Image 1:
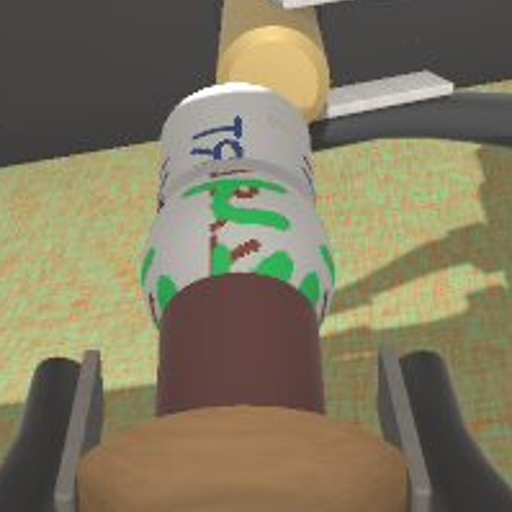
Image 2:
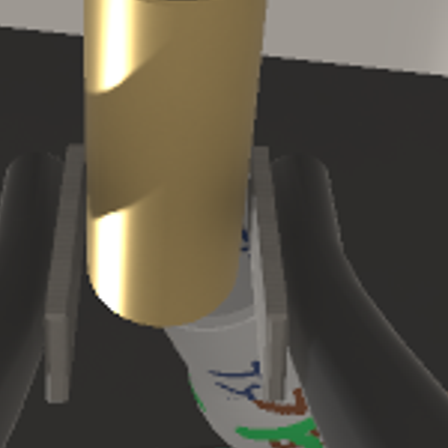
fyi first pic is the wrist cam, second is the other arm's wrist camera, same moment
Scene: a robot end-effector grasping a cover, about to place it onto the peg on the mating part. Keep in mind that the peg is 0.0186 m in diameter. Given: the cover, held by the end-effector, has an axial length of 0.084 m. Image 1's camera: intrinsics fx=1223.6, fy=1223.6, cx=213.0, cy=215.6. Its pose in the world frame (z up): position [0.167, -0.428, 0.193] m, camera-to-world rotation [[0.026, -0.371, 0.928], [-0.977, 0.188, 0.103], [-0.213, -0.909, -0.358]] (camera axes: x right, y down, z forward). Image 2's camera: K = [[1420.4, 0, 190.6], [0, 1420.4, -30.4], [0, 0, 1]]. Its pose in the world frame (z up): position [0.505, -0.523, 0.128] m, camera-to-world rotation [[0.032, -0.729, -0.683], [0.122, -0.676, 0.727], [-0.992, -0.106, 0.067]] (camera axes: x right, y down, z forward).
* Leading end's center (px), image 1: (235, 142)
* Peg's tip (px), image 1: (273, 85)
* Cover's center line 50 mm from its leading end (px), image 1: (240, 385)
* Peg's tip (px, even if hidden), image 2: (162, 270)
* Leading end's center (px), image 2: (221, 248)
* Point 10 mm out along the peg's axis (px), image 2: (160, 316)
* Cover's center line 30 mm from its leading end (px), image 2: (287, 364)
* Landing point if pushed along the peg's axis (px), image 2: (223, 227)
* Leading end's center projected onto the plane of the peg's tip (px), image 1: (235, 134)

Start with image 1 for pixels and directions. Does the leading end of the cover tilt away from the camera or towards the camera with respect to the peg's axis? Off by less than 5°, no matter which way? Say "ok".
Towards

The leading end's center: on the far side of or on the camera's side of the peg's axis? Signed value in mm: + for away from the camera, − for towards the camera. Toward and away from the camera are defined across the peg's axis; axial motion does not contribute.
8.1

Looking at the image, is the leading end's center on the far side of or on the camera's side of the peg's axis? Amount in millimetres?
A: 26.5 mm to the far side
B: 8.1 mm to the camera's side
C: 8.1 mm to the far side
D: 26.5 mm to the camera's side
C

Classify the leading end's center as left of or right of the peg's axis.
Left

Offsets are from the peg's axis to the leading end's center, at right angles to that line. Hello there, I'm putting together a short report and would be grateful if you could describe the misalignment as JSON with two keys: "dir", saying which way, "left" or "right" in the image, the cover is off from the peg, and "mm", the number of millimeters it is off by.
{"dir": "left", "mm": 6.2}
